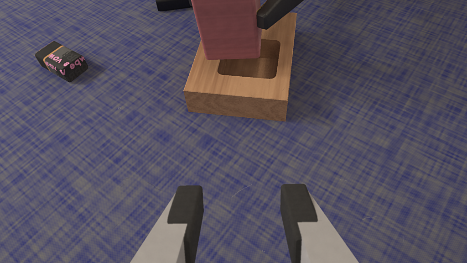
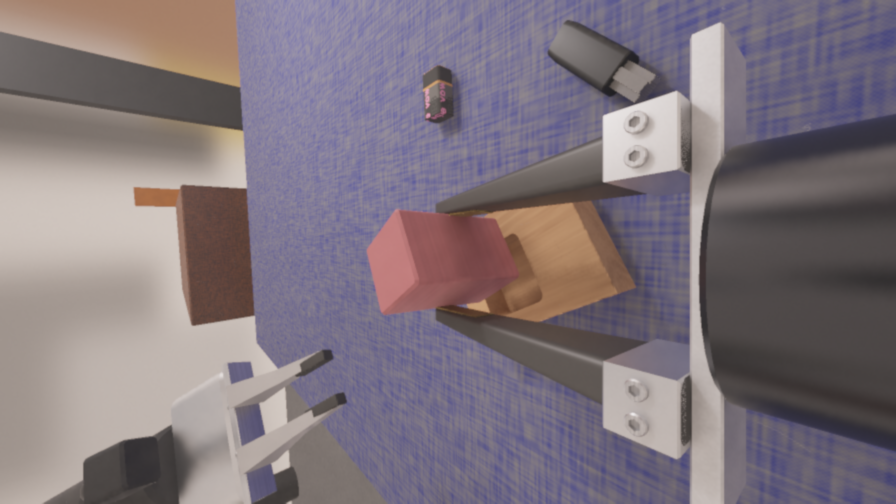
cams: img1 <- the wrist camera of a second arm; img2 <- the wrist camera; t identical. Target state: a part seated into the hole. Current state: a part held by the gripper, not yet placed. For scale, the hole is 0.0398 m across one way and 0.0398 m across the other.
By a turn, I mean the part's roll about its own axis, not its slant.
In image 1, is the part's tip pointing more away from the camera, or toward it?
away

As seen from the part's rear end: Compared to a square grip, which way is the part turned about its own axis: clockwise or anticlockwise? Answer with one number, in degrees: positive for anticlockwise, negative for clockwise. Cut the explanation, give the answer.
30
